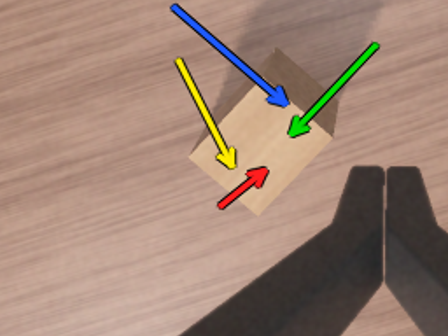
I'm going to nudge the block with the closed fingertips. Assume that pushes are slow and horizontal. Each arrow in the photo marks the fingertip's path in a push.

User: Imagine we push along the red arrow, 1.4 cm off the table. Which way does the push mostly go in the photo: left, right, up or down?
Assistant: right

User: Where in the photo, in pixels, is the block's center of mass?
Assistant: (267, 127)

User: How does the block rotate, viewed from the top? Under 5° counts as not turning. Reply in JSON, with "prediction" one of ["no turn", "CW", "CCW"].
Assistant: {"prediction": "CCW"}
